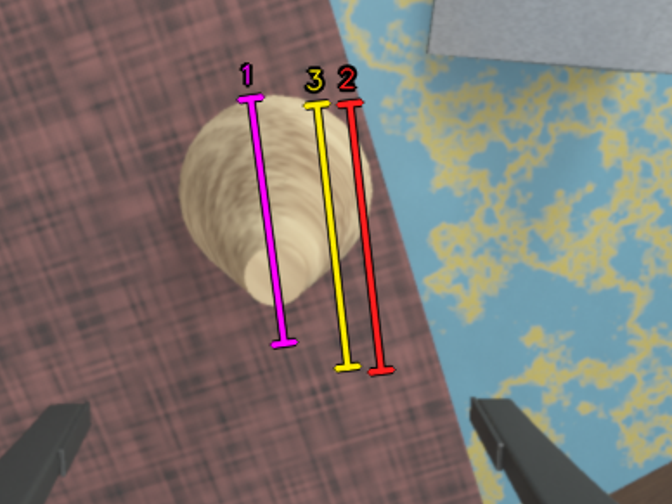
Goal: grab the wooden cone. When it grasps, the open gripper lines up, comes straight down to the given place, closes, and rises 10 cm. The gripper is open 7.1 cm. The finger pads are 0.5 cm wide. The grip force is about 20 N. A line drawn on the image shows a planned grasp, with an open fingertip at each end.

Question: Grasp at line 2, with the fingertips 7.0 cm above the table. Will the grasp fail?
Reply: Yes.
